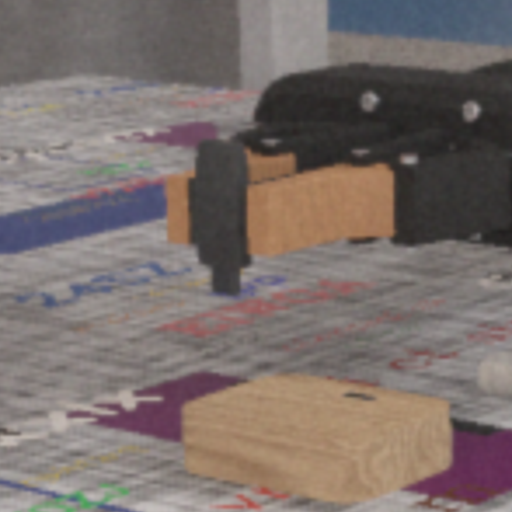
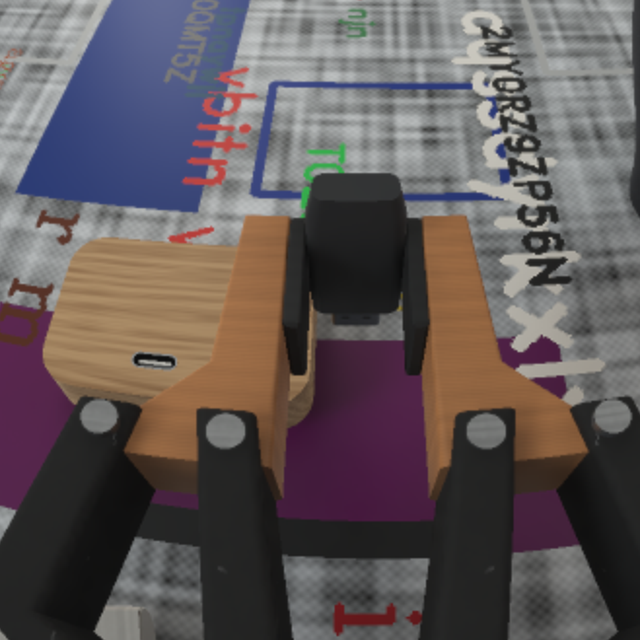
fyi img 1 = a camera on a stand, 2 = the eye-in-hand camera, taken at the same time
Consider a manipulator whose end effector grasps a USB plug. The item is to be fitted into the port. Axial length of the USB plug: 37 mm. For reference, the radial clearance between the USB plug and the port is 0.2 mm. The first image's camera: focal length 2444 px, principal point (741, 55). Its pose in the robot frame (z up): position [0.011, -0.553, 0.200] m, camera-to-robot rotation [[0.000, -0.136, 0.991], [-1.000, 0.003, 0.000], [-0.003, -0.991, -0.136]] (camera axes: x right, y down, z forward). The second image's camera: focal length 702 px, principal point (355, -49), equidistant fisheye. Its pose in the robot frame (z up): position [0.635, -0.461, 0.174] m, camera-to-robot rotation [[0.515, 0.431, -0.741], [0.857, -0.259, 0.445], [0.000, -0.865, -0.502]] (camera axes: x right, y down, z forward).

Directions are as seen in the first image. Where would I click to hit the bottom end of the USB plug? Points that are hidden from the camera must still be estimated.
(226, 293)
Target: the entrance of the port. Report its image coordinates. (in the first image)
(359, 396)
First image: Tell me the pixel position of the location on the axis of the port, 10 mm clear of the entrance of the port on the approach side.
(358, 354)
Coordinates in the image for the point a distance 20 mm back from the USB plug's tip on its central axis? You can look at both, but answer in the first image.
(223, 211)
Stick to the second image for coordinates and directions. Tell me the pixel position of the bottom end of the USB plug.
(355, 320)
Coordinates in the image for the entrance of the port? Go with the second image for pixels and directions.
(154, 361)
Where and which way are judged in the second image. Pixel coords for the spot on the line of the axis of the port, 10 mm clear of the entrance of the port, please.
(142, 337)
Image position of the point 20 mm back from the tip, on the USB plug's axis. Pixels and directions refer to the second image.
(355, 256)
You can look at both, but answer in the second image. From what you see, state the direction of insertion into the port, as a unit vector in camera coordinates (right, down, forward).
[0.00, 0.86, 0.50]
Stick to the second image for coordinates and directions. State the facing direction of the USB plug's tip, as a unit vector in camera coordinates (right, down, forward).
[0.00, 0.86, 0.50]
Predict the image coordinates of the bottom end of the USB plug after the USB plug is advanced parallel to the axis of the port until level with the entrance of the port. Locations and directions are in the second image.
(355, 368)
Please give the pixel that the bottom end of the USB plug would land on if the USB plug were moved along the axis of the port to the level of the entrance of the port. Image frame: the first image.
(228, 374)
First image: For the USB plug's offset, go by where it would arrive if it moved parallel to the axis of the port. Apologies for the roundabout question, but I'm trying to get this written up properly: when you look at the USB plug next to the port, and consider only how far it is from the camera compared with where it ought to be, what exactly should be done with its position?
Move it closer to the camera
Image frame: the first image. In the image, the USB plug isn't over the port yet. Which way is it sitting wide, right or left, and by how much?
Left, 30.2 mm
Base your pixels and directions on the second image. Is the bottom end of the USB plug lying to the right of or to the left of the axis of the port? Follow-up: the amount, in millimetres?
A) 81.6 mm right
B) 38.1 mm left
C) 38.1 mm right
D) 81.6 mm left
C
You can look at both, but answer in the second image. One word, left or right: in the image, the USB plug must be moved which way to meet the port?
left
